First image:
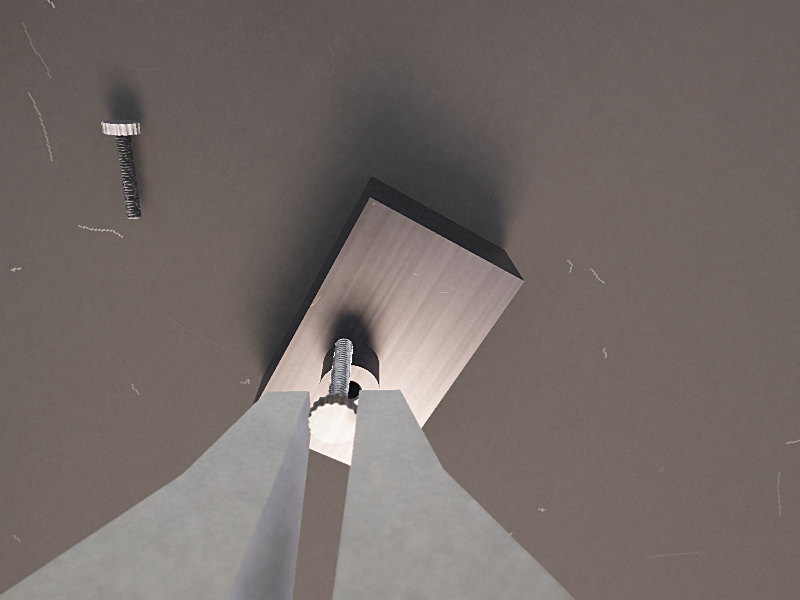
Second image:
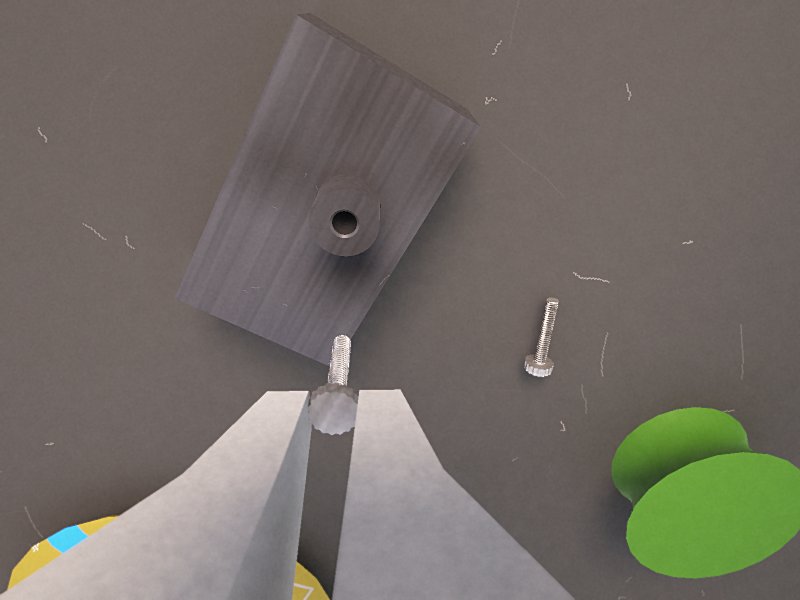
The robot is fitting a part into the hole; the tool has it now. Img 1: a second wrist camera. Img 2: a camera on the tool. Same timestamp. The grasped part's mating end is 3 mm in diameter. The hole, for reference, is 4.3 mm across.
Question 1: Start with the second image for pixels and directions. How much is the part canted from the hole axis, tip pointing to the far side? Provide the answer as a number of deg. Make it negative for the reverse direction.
4
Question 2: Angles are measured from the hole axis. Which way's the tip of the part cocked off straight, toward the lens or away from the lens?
Away
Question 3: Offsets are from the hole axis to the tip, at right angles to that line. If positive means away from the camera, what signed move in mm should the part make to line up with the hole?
-17 mm
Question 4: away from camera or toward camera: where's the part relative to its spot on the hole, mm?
away from camera, 17 mm
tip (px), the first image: (344, 345)
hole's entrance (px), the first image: (349, 391)
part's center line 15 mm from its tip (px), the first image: (337, 401)
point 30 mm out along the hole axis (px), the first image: (339, 503)
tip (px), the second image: (342, 342)
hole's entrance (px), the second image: (344, 224)
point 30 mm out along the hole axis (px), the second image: (328, 308)
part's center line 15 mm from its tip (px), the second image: (336, 392)
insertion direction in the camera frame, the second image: [-0.02, -0.47, 0.88]
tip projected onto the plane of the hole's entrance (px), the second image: (346, 309)
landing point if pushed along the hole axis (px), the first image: (347, 315)
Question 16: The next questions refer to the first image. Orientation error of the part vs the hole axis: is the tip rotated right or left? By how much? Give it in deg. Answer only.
0°
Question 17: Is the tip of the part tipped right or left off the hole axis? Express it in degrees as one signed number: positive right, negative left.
0
